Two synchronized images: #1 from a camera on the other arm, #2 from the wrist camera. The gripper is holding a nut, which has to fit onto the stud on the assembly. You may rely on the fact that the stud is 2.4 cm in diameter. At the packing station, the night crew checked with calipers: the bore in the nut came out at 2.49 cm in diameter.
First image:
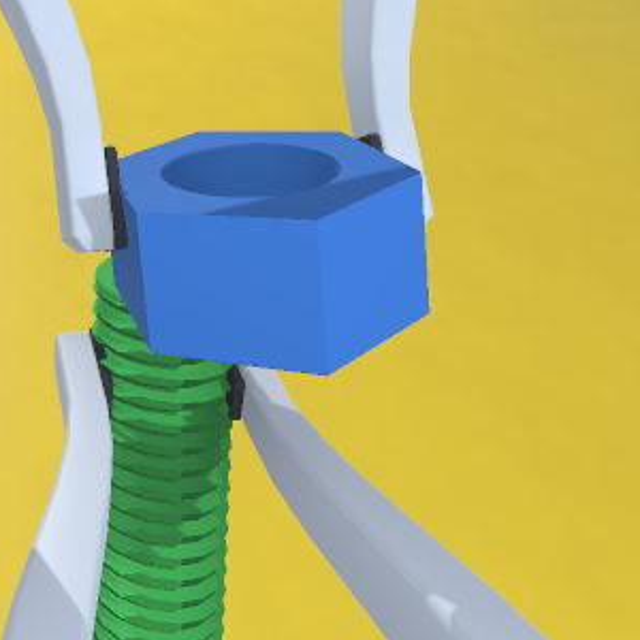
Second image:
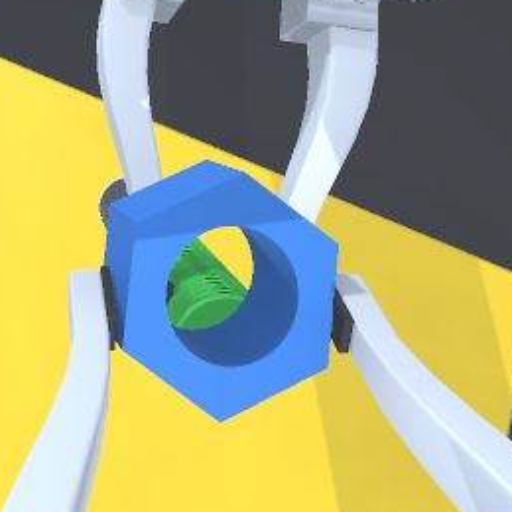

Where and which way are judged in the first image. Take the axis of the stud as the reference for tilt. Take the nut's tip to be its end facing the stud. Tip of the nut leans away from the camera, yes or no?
Yes
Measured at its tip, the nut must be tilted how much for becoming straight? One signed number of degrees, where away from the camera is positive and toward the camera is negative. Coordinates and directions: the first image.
-3°
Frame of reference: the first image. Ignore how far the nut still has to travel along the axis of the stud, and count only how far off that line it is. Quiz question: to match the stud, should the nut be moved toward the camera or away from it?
Away from it
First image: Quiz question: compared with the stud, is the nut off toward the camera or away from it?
Toward it
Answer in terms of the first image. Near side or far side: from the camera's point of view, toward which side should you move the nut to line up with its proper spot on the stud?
Far side
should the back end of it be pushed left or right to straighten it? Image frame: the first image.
right
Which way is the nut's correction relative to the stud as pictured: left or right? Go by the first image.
Left
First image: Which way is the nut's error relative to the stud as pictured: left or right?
Right
